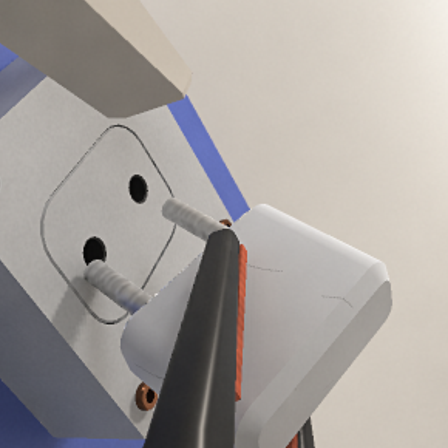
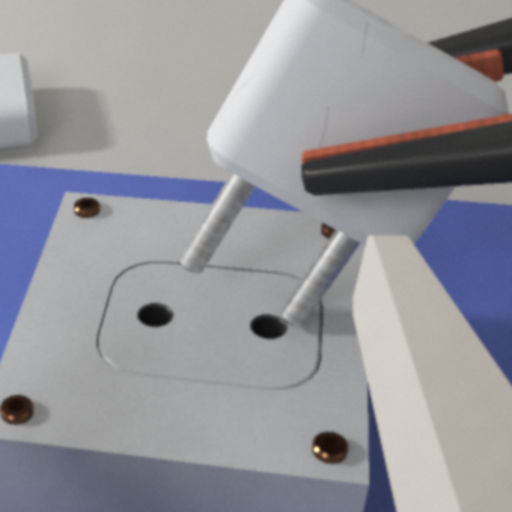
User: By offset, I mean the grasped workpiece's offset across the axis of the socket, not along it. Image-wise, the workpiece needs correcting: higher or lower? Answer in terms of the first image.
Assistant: Higher
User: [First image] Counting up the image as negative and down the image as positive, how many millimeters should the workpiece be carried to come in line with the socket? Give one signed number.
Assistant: -3.8 mm
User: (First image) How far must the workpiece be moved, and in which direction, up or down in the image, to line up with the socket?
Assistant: 3.8 mm up
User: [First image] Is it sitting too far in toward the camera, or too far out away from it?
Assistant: Too far in toward the camera
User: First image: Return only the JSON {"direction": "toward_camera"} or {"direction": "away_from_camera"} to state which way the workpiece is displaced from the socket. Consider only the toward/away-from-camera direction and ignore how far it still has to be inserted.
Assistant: {"direction": "toward_camera"}
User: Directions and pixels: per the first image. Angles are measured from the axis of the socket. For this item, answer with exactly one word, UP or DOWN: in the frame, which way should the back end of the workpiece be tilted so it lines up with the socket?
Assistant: UP
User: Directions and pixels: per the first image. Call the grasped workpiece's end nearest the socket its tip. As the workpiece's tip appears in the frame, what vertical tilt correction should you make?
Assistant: Tip tilted down
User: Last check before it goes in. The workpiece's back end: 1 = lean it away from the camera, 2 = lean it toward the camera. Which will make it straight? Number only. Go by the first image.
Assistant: 1
